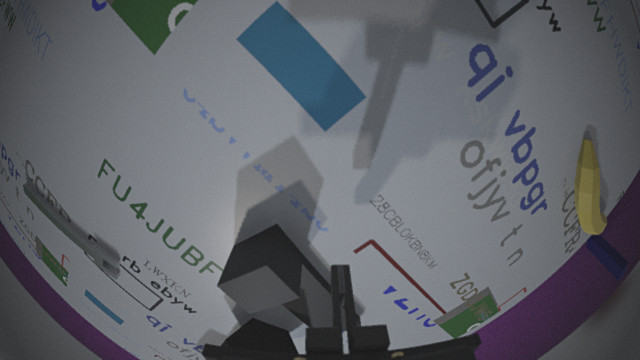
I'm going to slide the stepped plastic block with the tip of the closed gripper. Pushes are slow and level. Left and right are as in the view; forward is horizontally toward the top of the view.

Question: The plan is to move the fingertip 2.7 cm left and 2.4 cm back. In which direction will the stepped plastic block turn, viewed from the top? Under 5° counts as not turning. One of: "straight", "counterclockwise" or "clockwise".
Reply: counterclockwise

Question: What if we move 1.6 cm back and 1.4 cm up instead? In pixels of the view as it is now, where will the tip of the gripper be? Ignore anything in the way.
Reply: (339, 310)

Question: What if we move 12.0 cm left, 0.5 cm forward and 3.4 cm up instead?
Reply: (113, 288)

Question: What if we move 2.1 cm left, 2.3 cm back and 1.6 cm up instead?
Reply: (300, 320)

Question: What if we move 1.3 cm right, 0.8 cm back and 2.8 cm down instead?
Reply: (357, 248)

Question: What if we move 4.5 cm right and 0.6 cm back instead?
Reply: (416, 274)
